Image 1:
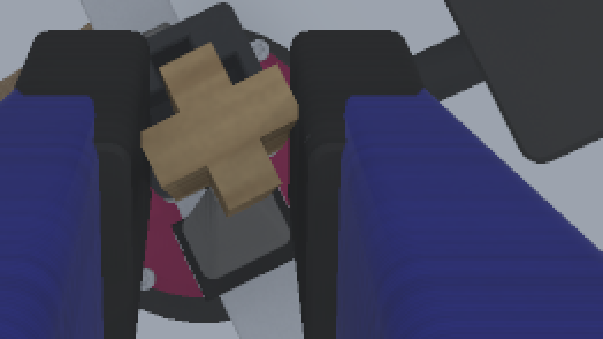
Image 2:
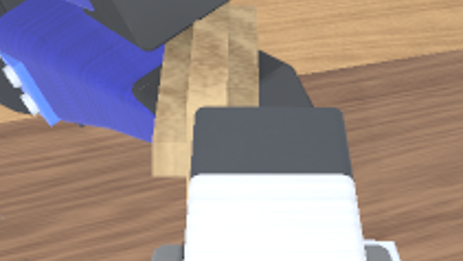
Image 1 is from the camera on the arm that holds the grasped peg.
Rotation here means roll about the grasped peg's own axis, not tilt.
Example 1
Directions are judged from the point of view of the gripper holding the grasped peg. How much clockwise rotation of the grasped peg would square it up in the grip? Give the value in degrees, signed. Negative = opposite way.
27

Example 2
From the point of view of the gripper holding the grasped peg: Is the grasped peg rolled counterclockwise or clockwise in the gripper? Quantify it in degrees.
Counterclockwise, 27°

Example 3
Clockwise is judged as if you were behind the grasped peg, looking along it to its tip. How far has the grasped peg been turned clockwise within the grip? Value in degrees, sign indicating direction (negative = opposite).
-27

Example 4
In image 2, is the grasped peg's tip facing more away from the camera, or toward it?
Toward
